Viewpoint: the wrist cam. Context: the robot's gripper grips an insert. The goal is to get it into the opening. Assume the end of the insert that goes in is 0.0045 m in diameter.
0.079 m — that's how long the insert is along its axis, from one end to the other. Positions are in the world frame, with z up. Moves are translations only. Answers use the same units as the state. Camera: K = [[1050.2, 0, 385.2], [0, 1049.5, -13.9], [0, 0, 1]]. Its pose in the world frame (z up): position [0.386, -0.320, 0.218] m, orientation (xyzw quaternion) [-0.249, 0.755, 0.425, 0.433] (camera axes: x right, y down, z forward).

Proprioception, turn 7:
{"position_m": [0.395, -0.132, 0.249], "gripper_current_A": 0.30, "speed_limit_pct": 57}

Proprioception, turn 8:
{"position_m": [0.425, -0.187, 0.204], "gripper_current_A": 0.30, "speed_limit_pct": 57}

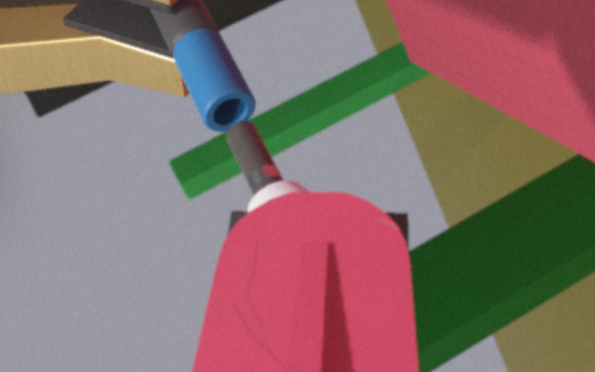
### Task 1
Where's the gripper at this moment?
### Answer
[0.425, -0.187, 0.204]

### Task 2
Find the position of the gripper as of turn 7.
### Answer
[0.395, -0.132, 0.249]
